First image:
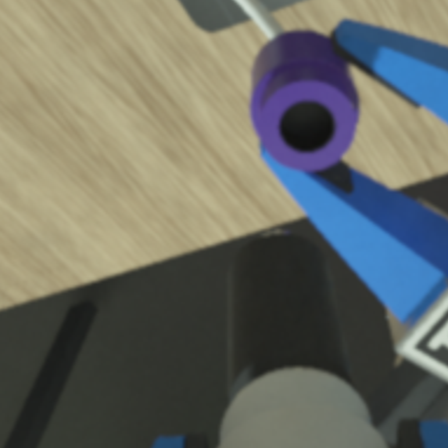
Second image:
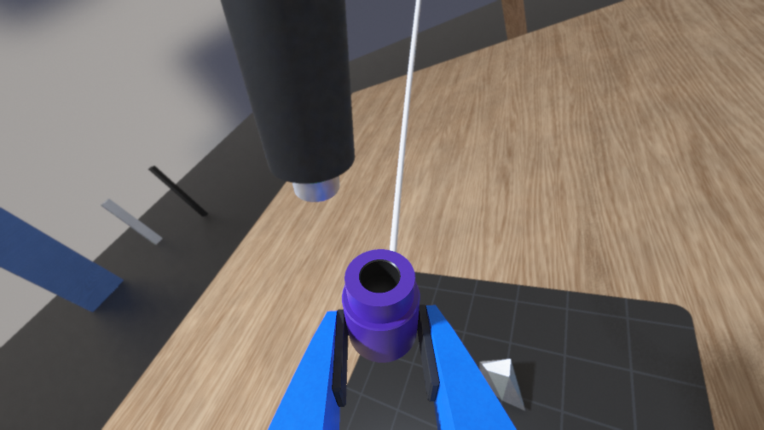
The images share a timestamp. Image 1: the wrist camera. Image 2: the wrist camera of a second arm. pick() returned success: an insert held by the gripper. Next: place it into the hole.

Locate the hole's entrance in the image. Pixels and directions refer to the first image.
x=307, y=127
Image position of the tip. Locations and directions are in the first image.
x=276, y=253
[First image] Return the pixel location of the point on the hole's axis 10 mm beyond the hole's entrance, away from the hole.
x=310, y=153
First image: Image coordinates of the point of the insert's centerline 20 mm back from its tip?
x=286, y=341
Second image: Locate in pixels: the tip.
x=317, y=188
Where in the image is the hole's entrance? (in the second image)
x=379, y=275
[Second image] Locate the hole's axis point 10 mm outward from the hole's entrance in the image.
x=377, y=245
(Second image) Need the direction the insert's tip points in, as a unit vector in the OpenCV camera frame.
[0.00, 0.74, 0.67]
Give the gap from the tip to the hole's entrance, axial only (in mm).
25
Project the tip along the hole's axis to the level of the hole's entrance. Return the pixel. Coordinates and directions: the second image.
x=336, y=278
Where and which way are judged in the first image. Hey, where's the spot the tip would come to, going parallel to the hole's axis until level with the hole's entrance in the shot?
x=274, y=172
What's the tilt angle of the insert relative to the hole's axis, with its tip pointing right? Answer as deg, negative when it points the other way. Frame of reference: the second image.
-1.8
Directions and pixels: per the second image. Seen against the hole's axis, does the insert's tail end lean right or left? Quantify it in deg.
1.8 deg right
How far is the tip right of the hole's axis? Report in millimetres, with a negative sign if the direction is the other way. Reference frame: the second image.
-10
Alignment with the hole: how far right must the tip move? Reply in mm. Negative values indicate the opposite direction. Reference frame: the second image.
+10
